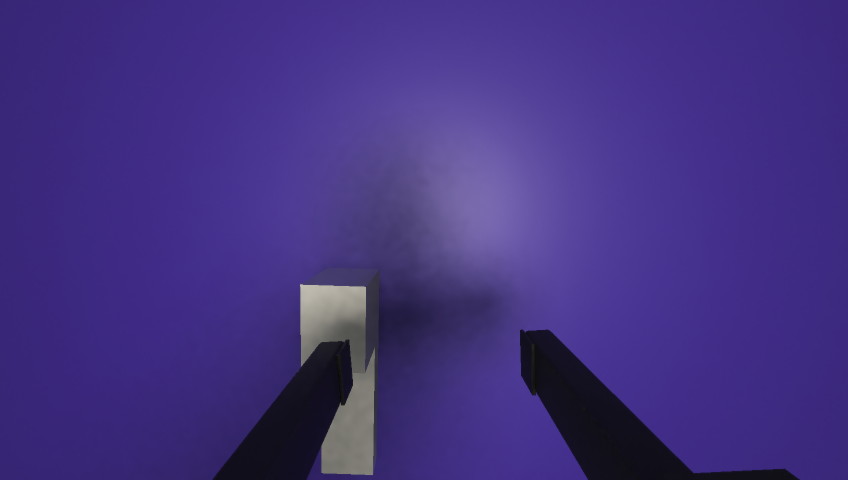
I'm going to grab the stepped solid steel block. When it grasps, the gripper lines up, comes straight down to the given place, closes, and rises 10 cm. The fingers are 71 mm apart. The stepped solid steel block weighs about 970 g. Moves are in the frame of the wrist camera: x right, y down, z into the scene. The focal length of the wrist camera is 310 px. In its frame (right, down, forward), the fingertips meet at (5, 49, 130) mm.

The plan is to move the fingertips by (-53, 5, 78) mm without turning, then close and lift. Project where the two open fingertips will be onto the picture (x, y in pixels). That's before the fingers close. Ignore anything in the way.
(299, 323) and (404, 317)

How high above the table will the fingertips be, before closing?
5 mm

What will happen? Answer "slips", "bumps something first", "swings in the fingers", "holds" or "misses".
holds

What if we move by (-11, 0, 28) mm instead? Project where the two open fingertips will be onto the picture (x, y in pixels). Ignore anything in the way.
(342, 340) and (481, 333)

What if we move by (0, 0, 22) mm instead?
(362, 344) and (506, 336)
